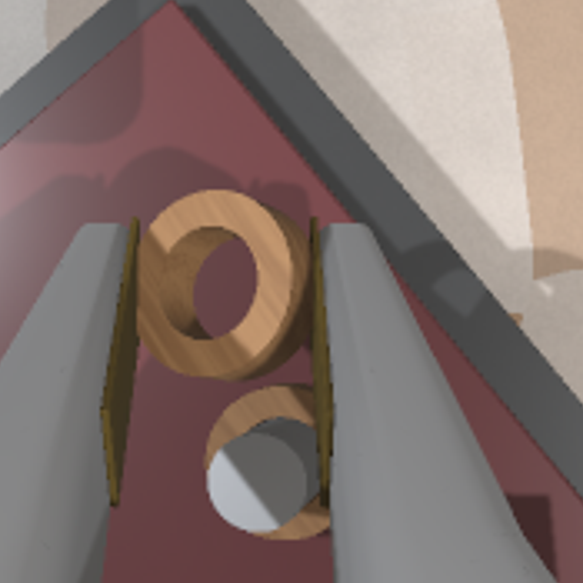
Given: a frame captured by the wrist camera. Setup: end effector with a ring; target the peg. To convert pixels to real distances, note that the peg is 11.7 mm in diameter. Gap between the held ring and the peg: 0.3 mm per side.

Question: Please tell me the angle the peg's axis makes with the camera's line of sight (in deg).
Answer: 15°
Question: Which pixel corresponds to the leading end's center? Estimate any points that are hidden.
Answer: [240, 291]
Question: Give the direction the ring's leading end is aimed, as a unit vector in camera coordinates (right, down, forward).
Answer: [0.48, 0.27, 0.84]
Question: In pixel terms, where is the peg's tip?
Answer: [256, 483]
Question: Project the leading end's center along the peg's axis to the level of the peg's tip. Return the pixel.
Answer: [248, 291]
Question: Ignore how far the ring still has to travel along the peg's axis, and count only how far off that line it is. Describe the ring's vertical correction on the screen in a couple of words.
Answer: Move it down
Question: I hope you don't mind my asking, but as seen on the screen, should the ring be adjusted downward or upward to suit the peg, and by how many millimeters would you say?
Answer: Downward, 22 mm
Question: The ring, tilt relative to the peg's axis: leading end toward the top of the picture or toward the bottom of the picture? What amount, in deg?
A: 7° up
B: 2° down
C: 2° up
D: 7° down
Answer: D
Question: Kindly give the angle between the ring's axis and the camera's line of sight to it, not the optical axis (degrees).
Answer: 30°
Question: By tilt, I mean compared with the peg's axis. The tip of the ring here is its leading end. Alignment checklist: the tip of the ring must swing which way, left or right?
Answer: left
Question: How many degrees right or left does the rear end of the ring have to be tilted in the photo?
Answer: 16° right.
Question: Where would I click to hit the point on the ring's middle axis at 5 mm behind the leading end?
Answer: [217, 285]
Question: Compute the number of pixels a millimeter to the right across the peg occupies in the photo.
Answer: 8.5
